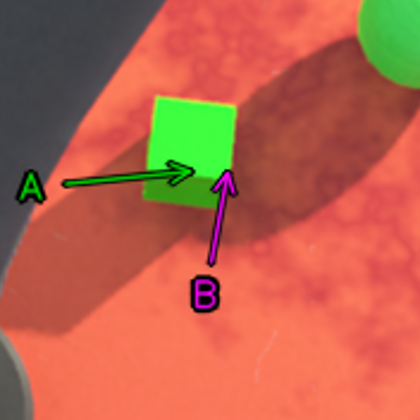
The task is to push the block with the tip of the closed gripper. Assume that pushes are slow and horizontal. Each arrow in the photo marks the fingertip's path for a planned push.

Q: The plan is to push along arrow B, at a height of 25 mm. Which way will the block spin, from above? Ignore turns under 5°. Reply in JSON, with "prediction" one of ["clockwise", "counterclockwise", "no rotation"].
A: {"prediction": "counterclockwise"}
